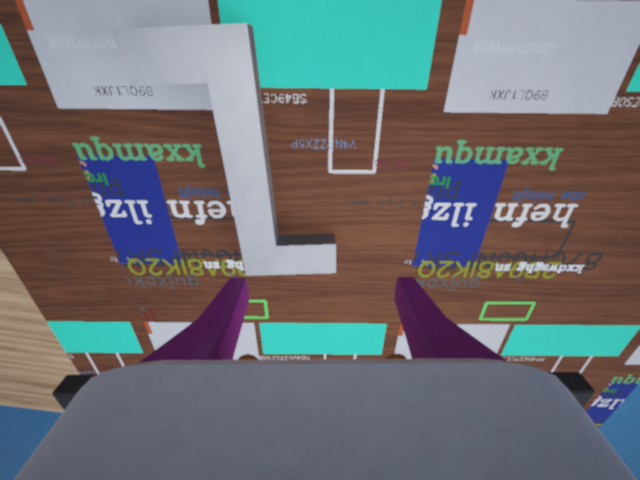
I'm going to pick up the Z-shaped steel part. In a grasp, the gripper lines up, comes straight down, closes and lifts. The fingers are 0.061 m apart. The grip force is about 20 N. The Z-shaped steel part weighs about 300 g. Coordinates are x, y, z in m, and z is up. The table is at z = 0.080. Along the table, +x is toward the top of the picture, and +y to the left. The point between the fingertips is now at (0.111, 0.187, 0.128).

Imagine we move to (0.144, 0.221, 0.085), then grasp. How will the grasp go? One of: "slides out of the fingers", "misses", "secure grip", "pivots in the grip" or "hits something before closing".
secure grip
